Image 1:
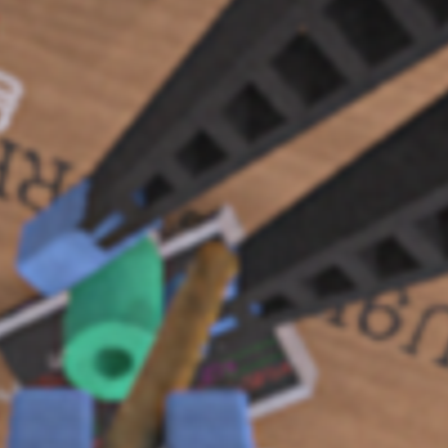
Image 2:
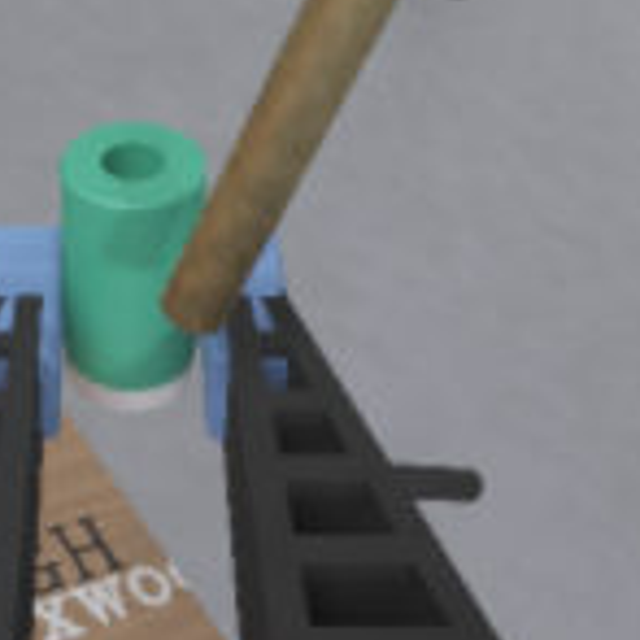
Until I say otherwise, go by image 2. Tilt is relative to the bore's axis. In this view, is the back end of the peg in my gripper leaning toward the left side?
No
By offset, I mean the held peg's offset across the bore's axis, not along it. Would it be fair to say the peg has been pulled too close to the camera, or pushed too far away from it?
pulled
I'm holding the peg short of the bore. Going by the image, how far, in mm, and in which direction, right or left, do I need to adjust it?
6.6 mm, left
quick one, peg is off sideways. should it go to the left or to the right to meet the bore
to the left
